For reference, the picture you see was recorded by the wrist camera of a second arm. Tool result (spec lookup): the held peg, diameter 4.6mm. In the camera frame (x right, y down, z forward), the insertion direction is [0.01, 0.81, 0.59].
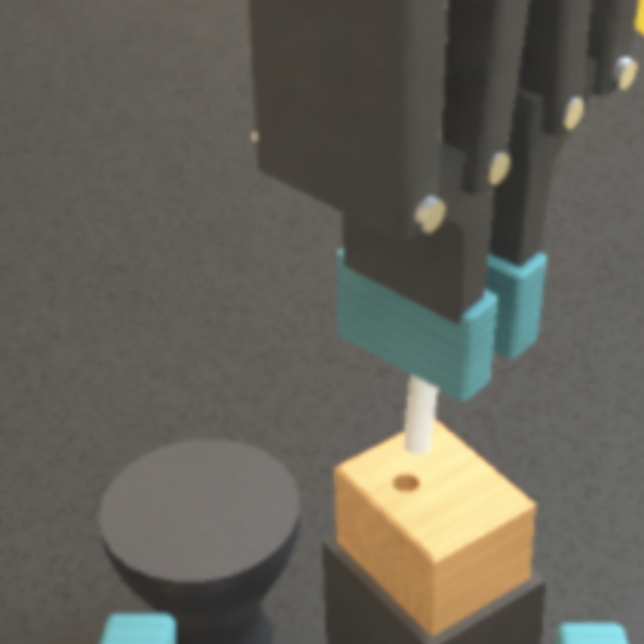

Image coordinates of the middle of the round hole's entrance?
(406, 482)
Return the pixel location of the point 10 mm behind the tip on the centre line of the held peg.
(421, 399)
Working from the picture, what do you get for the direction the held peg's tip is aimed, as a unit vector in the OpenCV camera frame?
[-0.08, 0.86, 0.50]
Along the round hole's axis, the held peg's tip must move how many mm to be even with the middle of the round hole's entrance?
8.5 mm
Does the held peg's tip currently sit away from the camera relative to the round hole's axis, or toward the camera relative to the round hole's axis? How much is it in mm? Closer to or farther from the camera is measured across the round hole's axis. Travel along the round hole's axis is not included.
away, 0.1 mm
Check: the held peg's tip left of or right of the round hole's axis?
right
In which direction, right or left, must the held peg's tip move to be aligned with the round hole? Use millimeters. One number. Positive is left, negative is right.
1.7
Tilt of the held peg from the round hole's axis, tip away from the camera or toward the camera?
toward
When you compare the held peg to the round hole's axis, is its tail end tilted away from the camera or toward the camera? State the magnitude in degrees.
away, 6°
